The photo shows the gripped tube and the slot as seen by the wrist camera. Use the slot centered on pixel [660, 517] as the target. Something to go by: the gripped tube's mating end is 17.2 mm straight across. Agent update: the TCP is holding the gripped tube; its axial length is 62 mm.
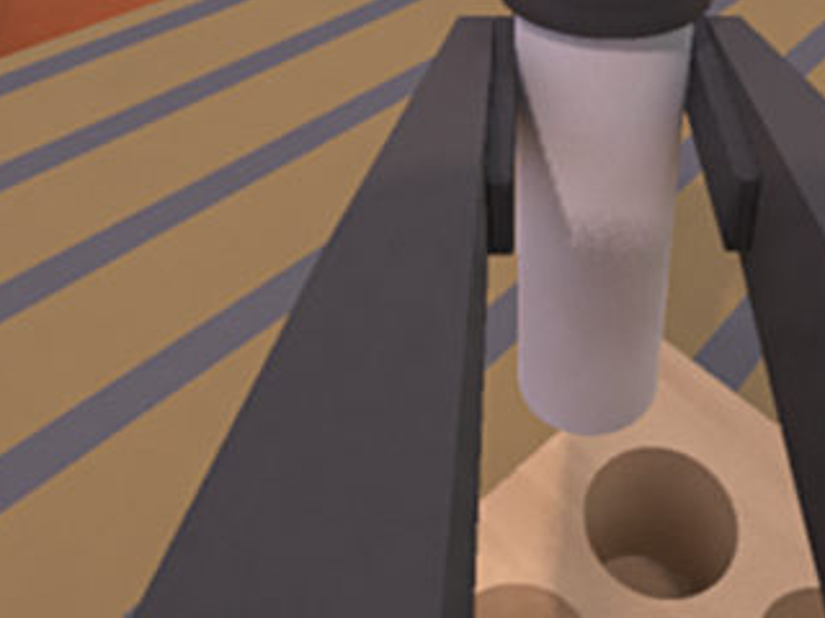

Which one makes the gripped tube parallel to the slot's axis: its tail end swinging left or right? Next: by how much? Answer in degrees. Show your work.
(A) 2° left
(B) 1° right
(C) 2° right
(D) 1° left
Tip at (587, 379)
50 mm back along its center line: (603, 27)
If it were straight, that would be at (622, 32)
The difference has a component of 19.7 px left
At about 10.23 px/mm, that's 19.7 / 10.23 = 1.9 mm
Its tail end leans asin(1.9 / 50) = 2° that way, so its tip points right
So: C

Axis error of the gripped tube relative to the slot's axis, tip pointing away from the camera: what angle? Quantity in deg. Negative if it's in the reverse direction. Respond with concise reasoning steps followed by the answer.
Tip at (587, 379)
50 mm back along its center line: (603, 27)
If it were straight, that would be at (622, 32)
The difference has a component of 1.8 px away from the camera
At about 5.18 px/mm, that's 1.8 / 5.18 = 0.3 mm
Its tail end leans asin(0.3 / 50) = 0° that way
So: 0

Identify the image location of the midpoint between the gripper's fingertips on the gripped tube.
(597, 47)

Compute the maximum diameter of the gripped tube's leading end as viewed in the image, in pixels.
125

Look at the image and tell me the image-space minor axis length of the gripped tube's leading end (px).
104

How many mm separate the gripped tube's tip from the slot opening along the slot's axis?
25.1 mm

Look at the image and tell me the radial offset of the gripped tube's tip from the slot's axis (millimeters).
11.7
